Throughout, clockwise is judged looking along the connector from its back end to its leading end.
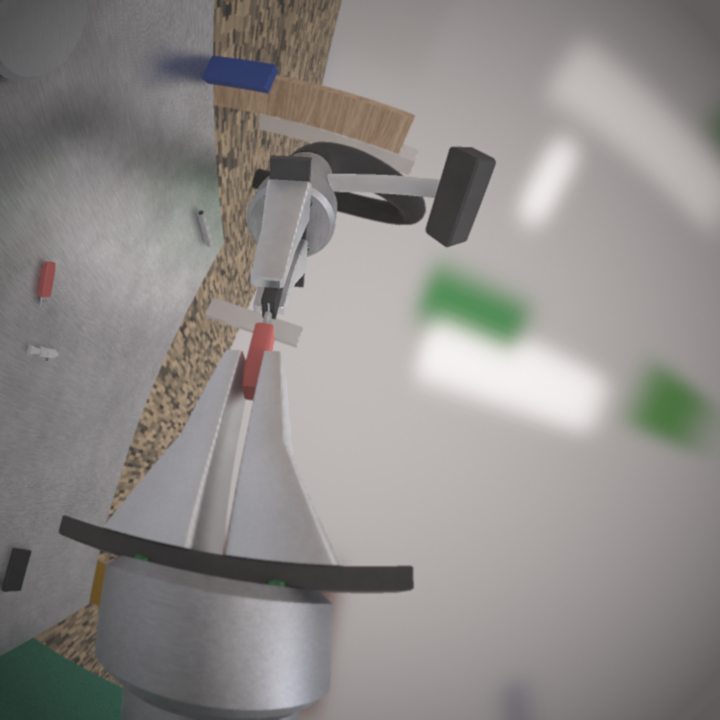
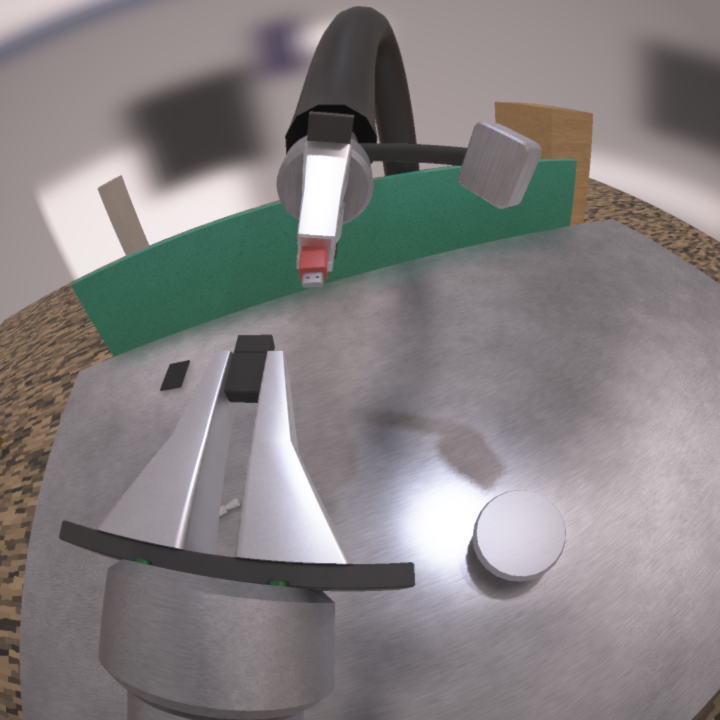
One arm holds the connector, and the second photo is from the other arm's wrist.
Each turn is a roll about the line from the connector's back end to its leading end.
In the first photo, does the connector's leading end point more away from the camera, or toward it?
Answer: Away
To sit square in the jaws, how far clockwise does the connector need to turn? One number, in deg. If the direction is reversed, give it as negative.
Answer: -8
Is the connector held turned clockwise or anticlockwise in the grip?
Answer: Clockwise
